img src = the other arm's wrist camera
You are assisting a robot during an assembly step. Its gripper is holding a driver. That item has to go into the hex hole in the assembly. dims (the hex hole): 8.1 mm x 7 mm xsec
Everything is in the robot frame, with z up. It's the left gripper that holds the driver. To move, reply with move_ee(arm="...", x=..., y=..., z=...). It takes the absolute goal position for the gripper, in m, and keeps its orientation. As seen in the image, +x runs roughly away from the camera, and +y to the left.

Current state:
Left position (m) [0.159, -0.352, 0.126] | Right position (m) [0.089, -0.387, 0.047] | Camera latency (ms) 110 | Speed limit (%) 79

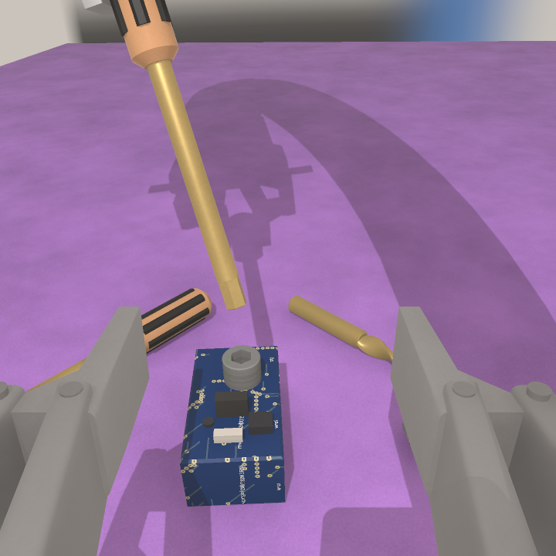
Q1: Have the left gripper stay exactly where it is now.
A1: move_ee(arm="left", x=0.159, y=-0.352, z=0.126)
